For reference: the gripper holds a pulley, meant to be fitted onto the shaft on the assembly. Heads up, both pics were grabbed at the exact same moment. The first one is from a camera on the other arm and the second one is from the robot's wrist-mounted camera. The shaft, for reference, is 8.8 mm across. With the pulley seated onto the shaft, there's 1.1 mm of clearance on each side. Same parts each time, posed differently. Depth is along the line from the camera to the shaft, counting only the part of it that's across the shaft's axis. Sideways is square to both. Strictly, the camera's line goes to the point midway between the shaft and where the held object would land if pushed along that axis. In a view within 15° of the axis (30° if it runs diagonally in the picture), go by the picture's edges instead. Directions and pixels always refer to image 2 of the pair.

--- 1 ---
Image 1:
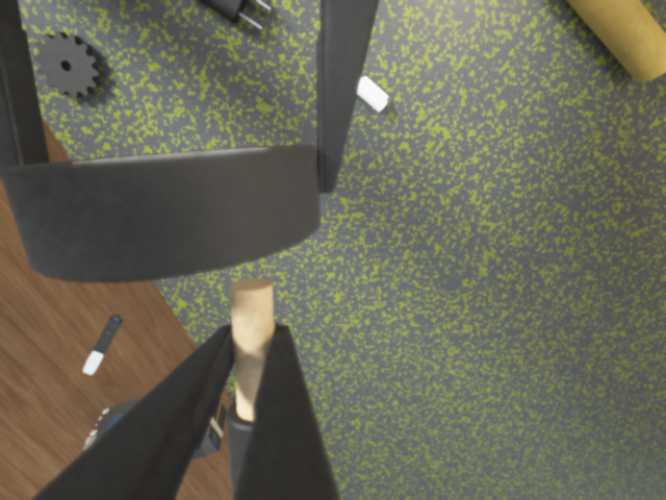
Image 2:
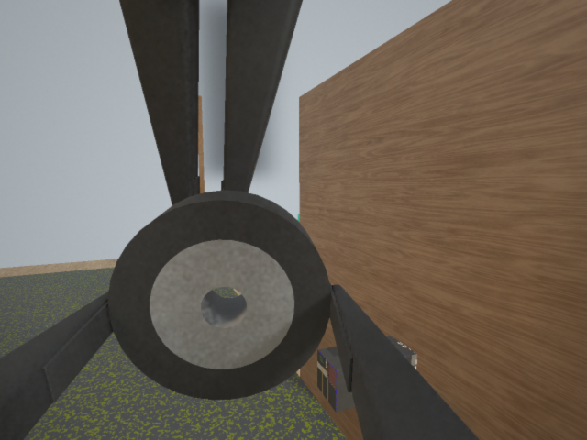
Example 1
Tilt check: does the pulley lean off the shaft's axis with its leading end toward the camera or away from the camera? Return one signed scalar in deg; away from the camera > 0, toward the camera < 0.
5.9

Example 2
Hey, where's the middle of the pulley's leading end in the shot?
[229, 280]

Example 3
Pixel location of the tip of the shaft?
[199, 265]

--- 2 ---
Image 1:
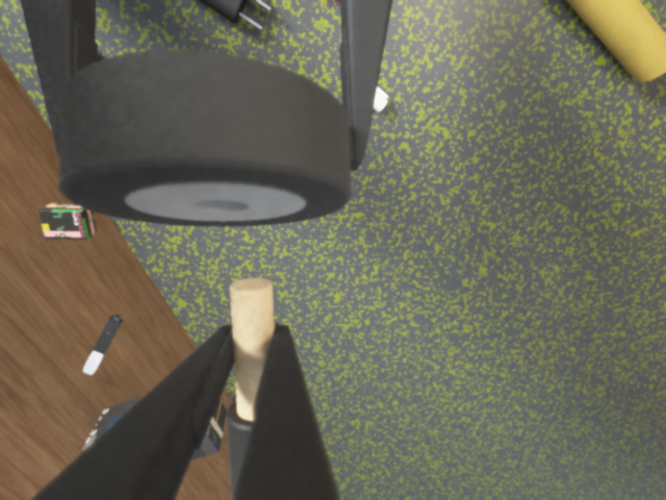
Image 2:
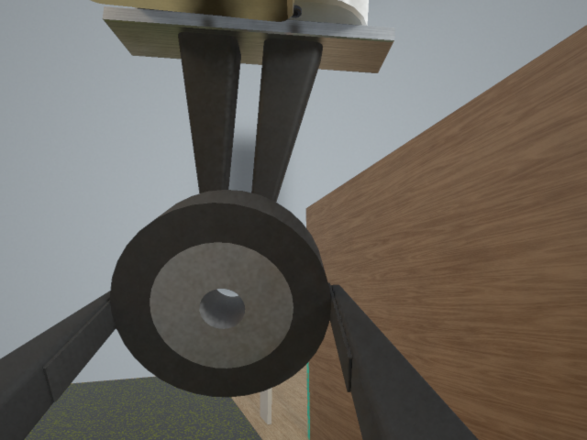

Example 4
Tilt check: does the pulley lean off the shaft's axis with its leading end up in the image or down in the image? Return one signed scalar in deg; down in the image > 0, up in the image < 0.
-18.0

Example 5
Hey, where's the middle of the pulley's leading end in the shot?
[232, 279]

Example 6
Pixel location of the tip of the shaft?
[225, 273]

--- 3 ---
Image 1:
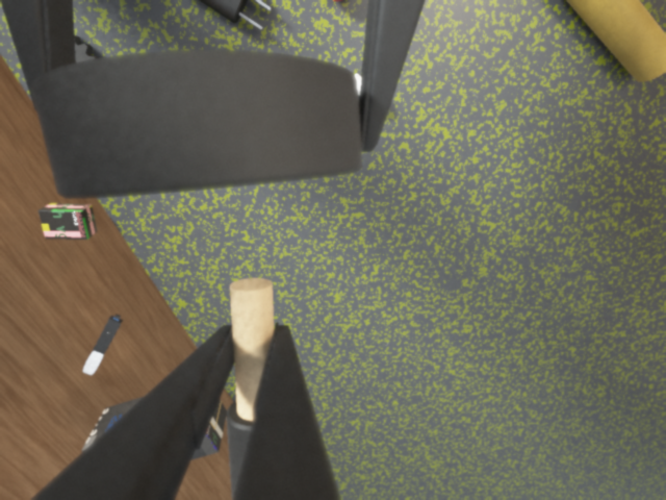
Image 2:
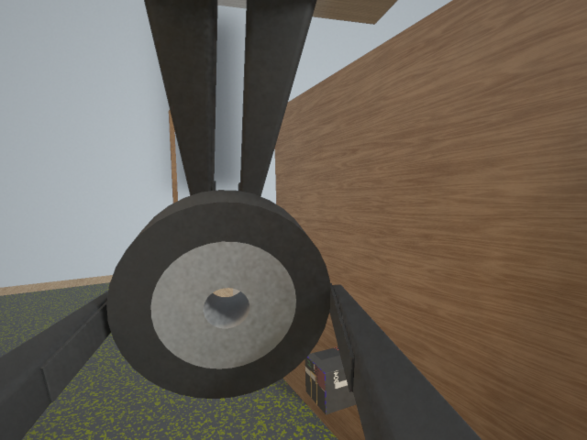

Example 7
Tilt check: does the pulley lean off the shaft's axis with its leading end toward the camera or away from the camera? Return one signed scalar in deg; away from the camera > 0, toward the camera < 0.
1.4

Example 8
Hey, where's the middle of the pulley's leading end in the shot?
[226, 279]

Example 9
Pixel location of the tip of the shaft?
[221, 260]

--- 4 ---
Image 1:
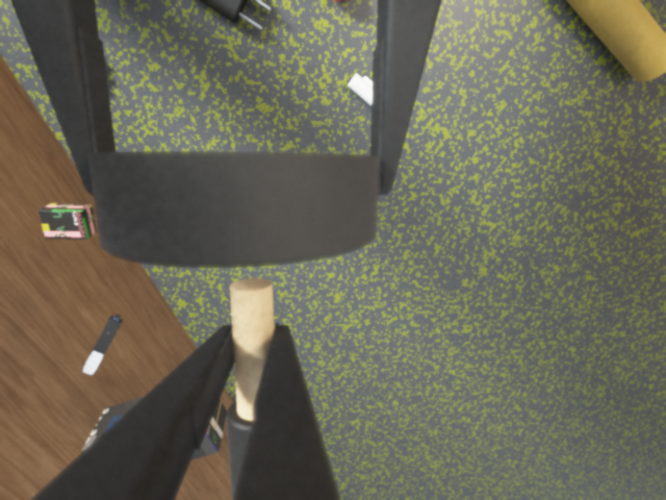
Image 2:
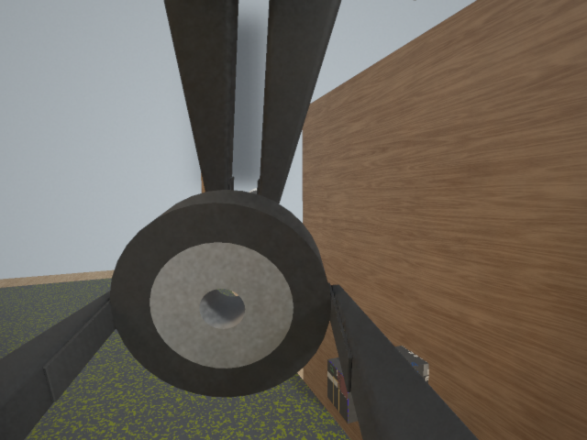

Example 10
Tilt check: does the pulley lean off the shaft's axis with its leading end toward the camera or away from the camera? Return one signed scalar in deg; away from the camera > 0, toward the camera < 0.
0.0

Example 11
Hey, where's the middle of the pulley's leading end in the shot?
[232, 279]

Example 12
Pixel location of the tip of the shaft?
[237, 264]

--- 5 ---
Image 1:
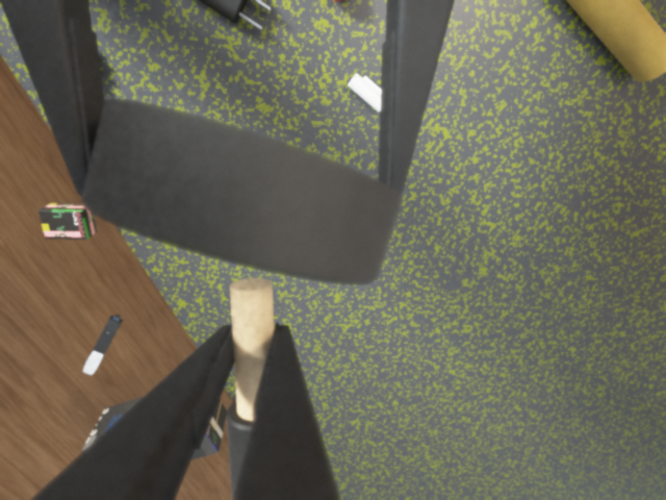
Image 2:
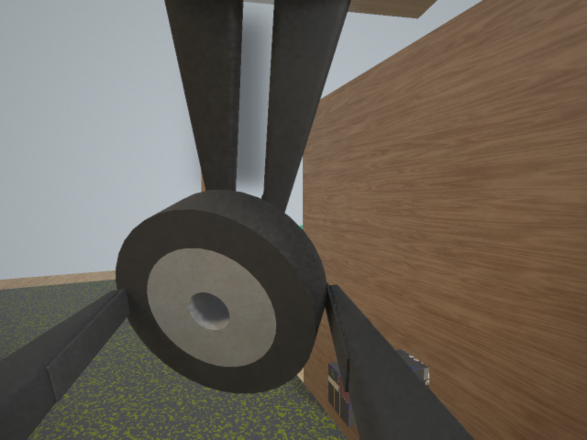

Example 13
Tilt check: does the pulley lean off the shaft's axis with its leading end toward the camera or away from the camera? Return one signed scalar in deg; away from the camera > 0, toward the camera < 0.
-10.9

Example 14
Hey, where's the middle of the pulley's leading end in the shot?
[236, 277]

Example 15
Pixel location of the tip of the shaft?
[241, 280]

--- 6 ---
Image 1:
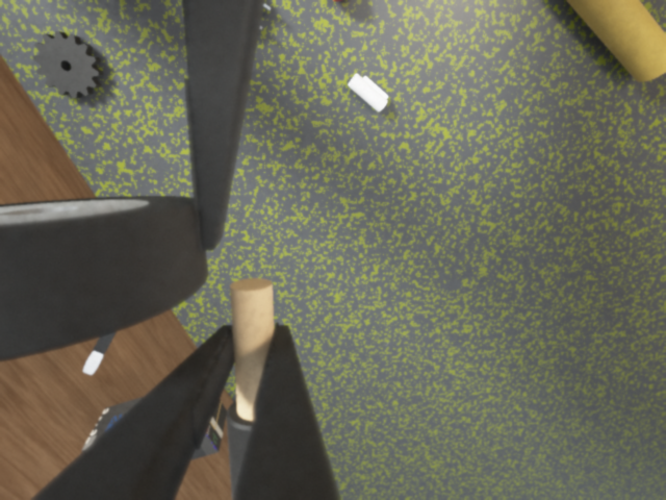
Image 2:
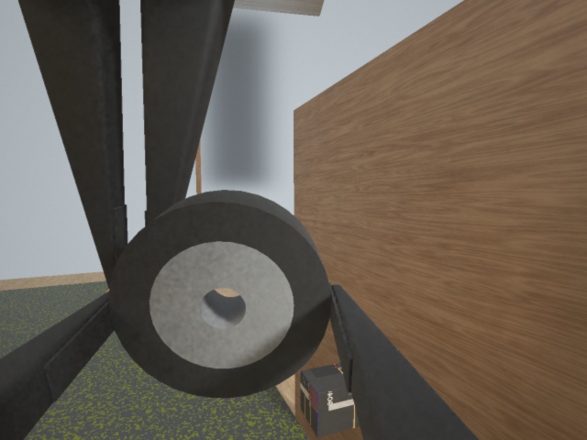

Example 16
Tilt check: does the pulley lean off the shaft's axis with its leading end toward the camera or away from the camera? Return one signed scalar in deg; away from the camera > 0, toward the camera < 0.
1.9

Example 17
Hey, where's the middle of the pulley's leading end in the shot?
[230, 279]

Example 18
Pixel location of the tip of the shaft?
[116, 303]
